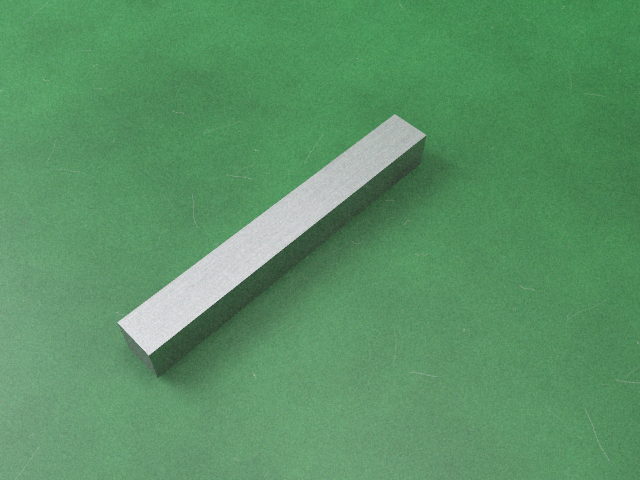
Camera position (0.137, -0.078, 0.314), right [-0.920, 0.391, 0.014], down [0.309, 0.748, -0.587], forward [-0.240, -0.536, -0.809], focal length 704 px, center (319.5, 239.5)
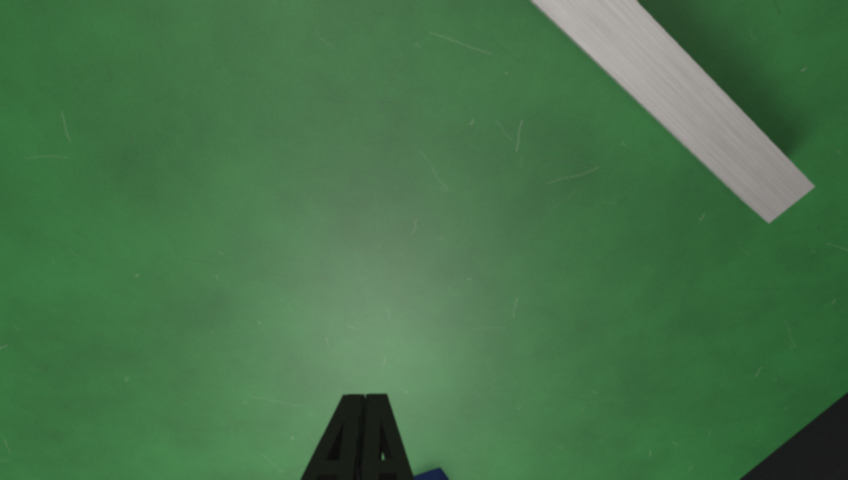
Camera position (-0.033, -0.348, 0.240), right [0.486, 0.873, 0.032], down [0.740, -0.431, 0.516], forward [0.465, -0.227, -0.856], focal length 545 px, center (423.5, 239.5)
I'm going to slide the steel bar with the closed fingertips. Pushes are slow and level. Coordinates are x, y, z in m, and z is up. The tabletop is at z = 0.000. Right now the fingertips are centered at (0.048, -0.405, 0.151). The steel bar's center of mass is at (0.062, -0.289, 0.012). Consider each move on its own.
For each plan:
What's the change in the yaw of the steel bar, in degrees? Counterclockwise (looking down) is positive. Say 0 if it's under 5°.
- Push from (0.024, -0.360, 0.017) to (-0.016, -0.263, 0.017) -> -34
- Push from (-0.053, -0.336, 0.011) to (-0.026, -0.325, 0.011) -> 0
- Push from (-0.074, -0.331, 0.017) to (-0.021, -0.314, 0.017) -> 0
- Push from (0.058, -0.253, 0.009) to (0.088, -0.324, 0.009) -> -34
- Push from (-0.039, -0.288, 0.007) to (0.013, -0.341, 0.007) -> 24
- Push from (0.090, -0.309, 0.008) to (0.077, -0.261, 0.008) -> 23
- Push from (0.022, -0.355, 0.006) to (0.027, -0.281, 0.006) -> -23
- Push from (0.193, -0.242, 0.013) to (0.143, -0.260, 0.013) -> 0
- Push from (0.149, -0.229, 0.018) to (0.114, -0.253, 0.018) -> 0
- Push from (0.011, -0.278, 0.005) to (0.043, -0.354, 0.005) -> 37
